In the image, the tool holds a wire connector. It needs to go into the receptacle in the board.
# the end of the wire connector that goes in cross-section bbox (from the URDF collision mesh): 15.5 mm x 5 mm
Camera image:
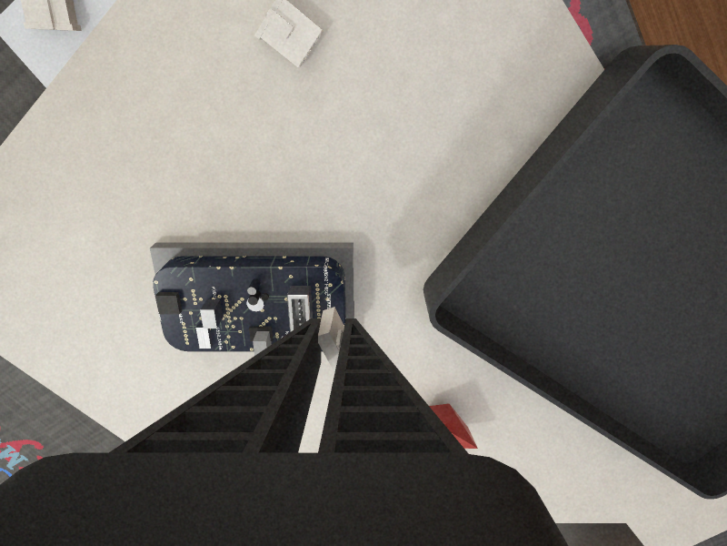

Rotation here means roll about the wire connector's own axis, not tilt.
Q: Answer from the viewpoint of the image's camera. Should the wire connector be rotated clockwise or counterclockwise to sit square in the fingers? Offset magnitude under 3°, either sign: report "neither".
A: Clockwise
